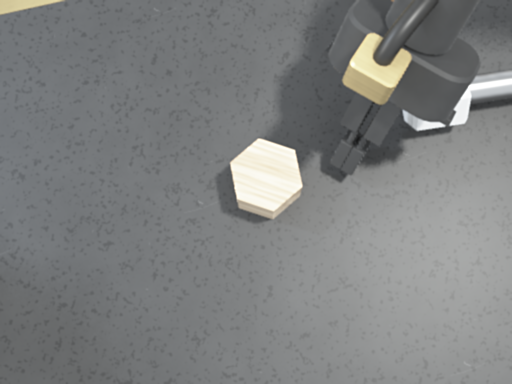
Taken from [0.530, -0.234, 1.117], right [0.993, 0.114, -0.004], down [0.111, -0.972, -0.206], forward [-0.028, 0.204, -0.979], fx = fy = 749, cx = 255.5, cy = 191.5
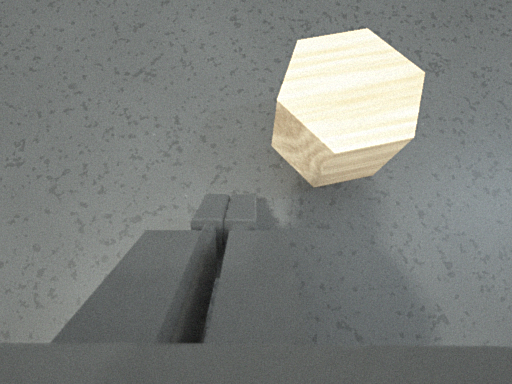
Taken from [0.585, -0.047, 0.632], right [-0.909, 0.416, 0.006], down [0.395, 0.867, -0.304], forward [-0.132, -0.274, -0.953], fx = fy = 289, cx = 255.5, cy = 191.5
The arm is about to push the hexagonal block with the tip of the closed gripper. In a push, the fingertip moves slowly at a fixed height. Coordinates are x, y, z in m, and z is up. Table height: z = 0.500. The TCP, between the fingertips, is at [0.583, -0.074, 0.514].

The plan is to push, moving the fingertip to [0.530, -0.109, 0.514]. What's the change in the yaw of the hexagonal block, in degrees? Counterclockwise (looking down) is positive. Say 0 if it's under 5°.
-36

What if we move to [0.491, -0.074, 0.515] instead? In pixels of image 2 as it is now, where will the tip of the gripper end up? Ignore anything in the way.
[416, 136]
